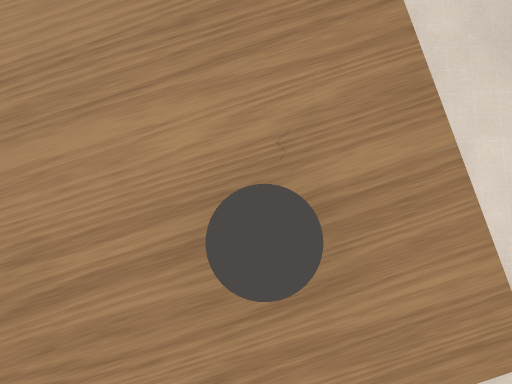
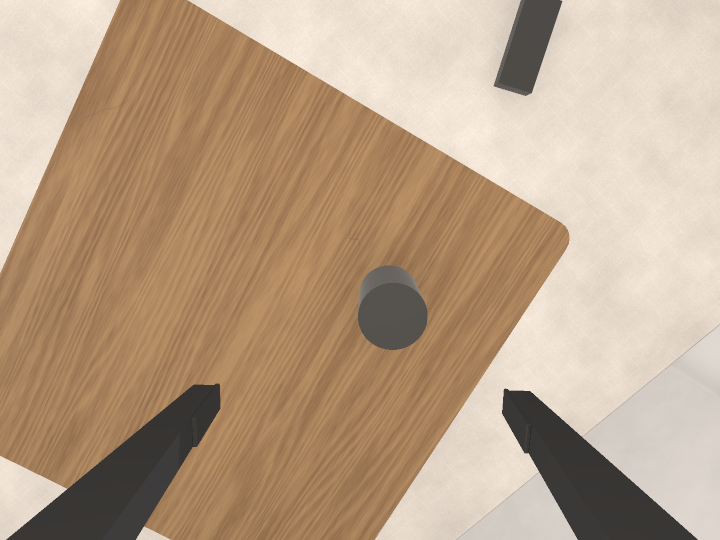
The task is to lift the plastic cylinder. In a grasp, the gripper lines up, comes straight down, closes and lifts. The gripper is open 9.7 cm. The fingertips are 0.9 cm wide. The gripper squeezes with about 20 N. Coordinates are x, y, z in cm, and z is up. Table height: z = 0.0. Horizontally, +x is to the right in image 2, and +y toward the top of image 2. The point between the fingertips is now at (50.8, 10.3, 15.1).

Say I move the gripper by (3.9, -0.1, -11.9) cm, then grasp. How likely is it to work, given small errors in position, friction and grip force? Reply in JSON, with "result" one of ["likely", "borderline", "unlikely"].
{"result": "likely"}

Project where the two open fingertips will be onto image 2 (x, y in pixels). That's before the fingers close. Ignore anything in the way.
(346, 306) and (515, 309)

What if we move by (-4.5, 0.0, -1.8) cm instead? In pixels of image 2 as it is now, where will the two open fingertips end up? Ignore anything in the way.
(116, 374) and (371, 378)

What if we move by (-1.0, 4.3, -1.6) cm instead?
(198, 262) and (468, 267)

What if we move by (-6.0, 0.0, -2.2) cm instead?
(80, 370) and (330, 375)

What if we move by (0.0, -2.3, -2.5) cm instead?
(240, 422) and (483, 426)

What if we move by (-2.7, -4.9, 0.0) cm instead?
(153, 520) and (421, 525)

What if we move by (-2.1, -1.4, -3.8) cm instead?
(197, 386) and (425, 390)

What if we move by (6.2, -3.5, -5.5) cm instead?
(390, 416) and (601, 420)
